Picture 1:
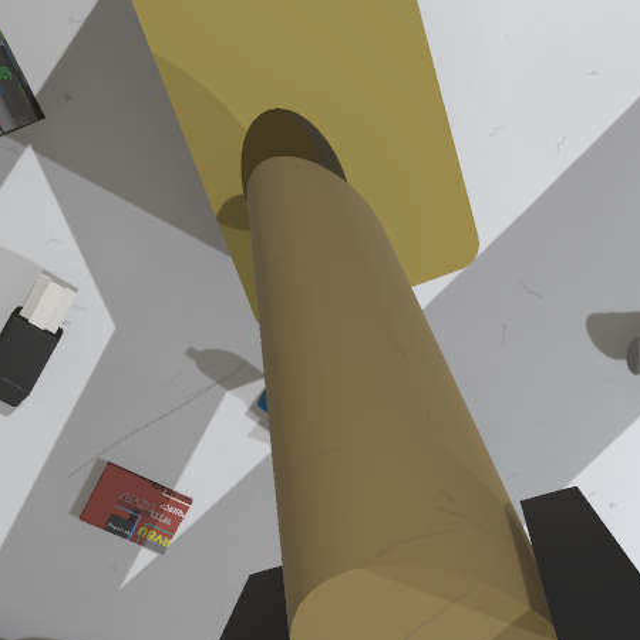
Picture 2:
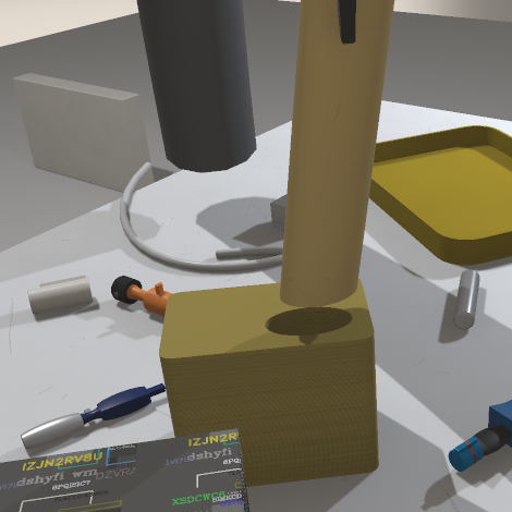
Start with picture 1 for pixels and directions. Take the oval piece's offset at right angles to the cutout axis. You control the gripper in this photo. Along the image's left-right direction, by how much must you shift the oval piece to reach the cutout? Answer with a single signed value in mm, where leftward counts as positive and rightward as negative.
+4 mm

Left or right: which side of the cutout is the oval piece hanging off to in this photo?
right

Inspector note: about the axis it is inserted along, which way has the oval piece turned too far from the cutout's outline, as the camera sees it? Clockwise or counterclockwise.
counterclockwise

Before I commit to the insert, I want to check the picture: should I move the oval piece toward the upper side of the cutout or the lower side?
Move it toward the upper side in the picture.

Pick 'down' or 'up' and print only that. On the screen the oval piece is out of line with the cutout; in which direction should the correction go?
up

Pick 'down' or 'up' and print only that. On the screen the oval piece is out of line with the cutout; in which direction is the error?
down

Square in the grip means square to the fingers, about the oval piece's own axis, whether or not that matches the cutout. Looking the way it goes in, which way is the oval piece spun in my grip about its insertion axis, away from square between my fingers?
Counterclockwise

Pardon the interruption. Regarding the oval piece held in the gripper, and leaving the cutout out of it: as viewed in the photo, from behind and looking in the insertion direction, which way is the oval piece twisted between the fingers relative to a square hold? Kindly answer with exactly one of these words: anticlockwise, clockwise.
anticlockwise

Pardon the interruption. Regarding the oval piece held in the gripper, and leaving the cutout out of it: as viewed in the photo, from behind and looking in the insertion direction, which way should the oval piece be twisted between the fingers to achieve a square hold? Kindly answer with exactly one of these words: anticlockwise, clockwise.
clockwise

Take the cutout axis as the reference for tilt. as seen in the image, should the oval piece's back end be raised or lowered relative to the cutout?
it should be raised.
